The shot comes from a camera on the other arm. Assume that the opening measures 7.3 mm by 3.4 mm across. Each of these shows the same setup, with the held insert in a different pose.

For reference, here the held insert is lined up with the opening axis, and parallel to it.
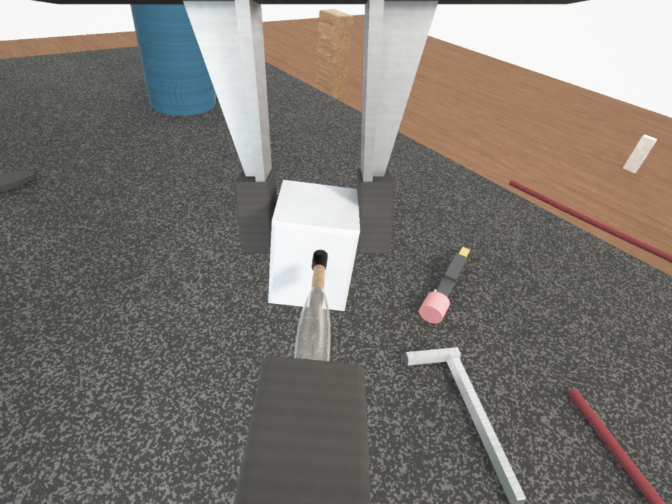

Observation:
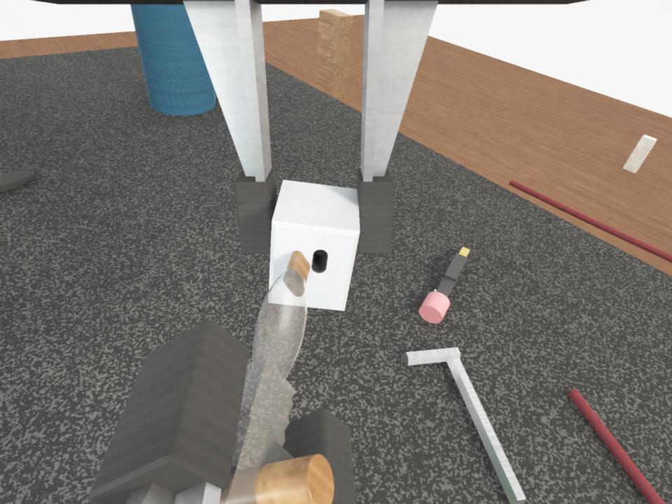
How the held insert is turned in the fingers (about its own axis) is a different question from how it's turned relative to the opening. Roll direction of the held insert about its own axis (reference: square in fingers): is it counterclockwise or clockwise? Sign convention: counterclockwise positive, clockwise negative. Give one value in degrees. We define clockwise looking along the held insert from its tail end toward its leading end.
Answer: -5
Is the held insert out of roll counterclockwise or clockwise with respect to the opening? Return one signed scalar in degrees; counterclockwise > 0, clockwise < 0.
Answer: 37
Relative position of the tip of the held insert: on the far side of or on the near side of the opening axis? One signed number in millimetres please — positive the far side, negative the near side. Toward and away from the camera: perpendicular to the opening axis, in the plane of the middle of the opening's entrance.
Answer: 0.0
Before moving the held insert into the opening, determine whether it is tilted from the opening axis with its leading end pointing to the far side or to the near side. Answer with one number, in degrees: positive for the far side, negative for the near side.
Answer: 0

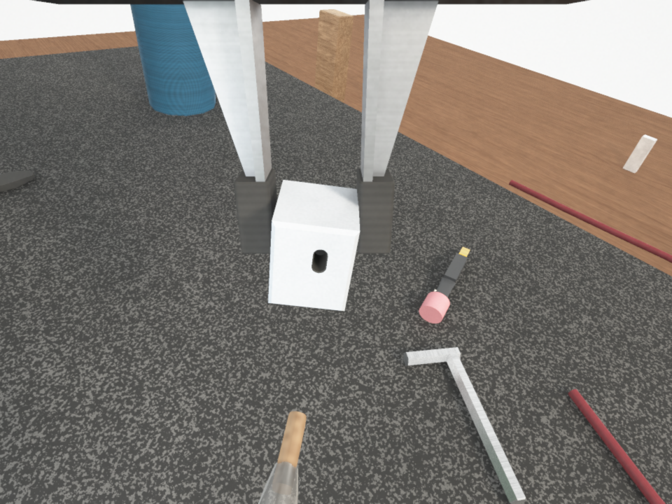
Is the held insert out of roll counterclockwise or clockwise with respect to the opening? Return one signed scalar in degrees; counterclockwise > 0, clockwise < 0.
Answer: 0
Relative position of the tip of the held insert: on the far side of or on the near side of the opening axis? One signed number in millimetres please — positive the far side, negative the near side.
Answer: -1.1
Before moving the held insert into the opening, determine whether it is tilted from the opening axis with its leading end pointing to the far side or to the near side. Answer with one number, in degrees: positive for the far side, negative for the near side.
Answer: -12

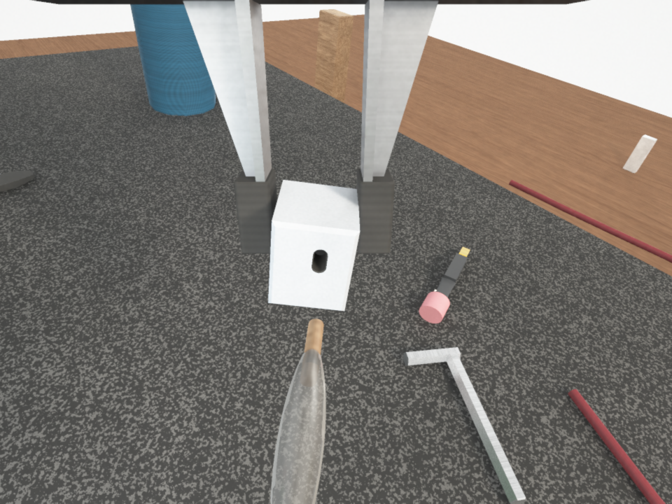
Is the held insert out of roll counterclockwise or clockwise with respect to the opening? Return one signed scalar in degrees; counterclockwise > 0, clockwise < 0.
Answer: -1
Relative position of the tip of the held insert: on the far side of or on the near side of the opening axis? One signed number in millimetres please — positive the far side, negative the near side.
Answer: -5.0
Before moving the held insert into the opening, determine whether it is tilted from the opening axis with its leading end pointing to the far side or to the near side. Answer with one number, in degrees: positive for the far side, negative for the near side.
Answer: 0

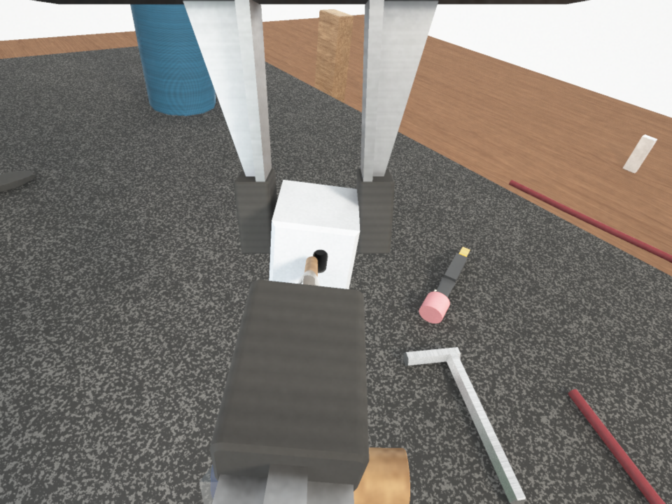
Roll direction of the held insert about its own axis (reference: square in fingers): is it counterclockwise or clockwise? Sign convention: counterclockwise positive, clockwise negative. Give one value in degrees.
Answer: 7
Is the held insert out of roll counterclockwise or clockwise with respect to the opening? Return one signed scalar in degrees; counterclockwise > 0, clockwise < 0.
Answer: 7
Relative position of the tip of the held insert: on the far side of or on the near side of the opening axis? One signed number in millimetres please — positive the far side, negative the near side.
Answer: 0.6
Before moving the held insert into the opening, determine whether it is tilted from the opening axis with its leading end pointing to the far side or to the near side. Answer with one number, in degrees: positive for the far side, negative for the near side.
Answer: 10

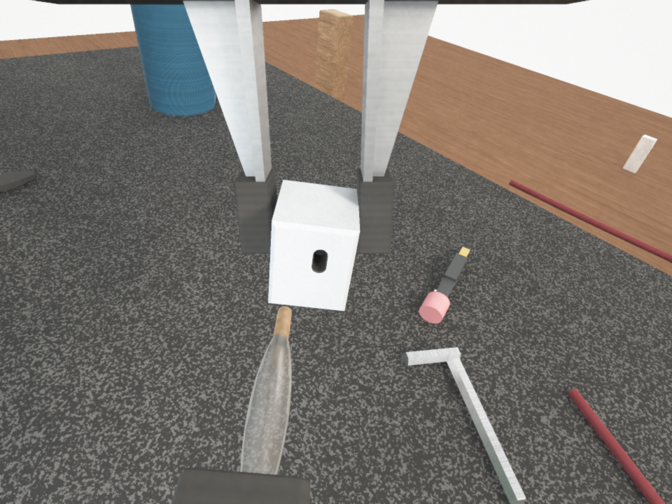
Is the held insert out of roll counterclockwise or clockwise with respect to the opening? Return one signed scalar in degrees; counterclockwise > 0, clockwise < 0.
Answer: 0
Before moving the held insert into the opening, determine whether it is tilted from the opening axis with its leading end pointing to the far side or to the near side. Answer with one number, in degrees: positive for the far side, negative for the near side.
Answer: -2

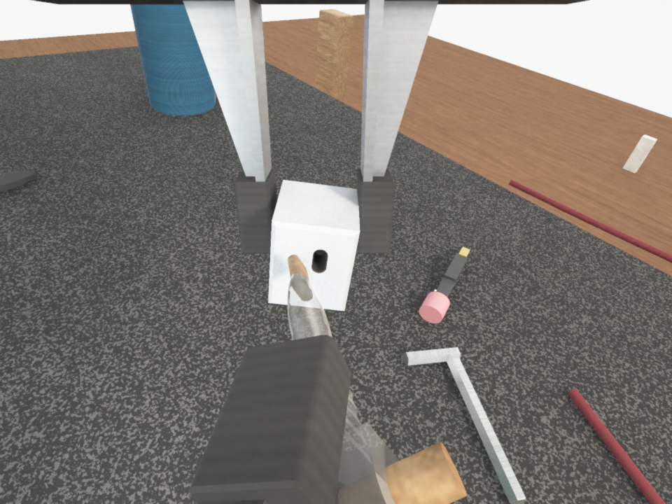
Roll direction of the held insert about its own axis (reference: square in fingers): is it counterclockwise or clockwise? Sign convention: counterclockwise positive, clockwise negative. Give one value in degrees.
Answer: 6
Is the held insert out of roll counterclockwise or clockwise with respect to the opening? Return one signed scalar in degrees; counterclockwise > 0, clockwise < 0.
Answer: 33
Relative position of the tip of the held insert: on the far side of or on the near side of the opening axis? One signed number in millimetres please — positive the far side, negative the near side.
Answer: -1.7
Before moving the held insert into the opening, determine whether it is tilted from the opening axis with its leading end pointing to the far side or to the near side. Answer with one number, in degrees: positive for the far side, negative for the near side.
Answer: 3

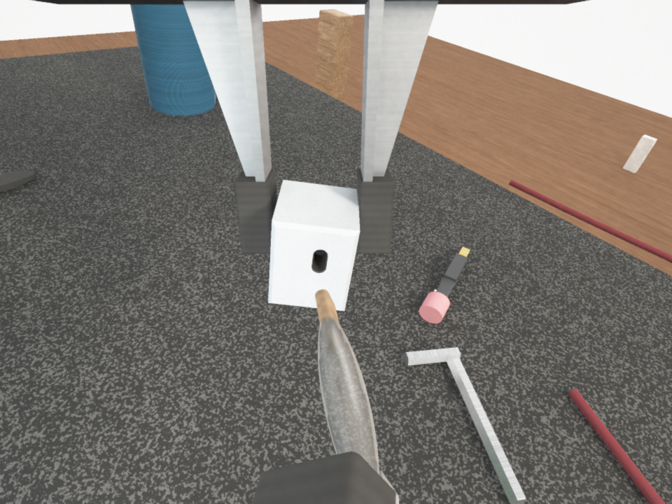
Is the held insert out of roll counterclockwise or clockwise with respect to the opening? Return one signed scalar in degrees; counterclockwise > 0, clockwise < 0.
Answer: 27
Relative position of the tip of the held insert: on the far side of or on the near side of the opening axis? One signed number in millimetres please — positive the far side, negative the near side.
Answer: -6.9
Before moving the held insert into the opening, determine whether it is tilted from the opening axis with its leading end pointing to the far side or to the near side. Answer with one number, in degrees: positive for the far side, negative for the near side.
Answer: -2
